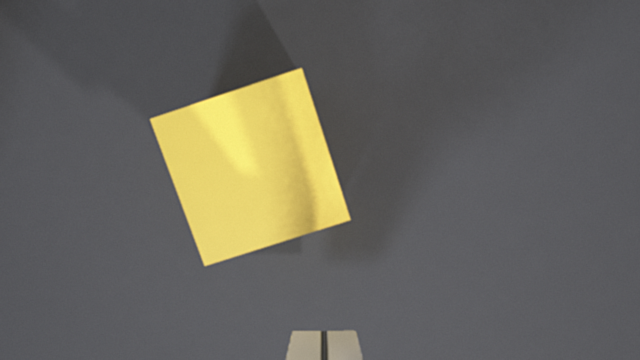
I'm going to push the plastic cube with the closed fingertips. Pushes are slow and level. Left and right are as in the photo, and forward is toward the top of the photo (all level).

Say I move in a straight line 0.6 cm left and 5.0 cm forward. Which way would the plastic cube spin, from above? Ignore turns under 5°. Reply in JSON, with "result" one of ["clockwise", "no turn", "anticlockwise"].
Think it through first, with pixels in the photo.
The push goes from (324, 349) to (304, 193).
In the photo, it goes mostly up.
The center of mass is at (263, 164).
The push's line passes right of the center of mass.
Pushing up, right of the center of mass, turns it counterclockwise.
Answer: {"result": "anticlockwise"}
